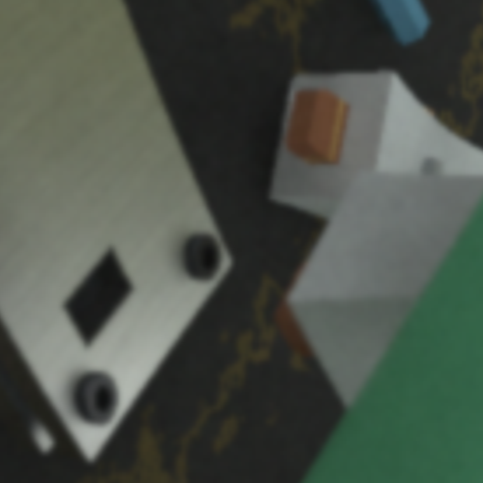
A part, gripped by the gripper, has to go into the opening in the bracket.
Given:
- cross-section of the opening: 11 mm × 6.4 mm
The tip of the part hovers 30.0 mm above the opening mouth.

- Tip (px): [295, 306]
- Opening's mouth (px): [99, 296]
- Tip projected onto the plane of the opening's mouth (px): [111, 294]
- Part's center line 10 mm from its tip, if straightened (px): [367, 310]

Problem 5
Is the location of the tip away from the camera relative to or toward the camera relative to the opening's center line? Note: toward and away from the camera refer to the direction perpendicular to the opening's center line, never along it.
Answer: Away

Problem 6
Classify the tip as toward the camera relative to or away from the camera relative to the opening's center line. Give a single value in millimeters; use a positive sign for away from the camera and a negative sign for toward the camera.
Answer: 2

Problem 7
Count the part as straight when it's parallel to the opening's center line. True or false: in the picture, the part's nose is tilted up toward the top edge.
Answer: False

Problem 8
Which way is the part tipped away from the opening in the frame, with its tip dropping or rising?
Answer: dropping
